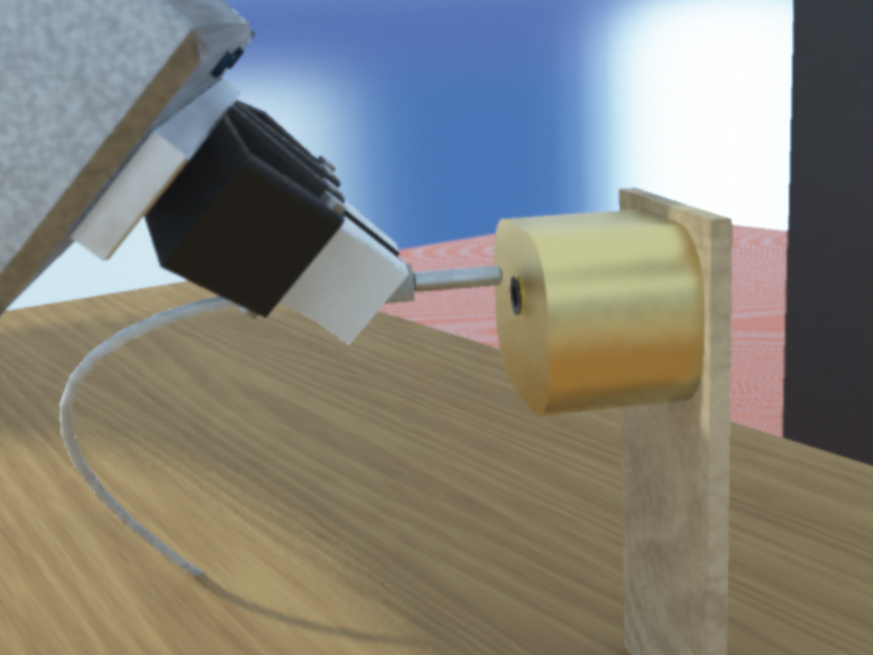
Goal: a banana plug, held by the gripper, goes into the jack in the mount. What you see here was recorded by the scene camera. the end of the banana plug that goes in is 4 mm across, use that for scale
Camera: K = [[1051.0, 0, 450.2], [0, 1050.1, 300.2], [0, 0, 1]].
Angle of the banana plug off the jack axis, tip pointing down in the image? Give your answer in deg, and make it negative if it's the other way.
0
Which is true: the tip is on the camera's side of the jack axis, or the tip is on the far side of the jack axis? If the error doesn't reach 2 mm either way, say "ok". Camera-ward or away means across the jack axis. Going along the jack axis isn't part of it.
far side
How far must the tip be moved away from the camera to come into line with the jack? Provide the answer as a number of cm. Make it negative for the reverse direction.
-0.56
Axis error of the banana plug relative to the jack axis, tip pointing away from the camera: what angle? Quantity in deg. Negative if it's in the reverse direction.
-1
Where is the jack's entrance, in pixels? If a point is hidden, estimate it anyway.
(515, 296)
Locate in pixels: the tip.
(501, 275)
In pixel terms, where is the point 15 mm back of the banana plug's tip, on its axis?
(426, 281)
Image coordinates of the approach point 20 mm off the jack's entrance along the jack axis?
(413, 304)
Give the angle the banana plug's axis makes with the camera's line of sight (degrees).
79°
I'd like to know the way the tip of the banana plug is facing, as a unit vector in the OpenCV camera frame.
[0.99, -0.08, 0.14]
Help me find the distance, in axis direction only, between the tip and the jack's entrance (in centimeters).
0.12 cm
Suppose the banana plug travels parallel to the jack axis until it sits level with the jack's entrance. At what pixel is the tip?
(506, 274)
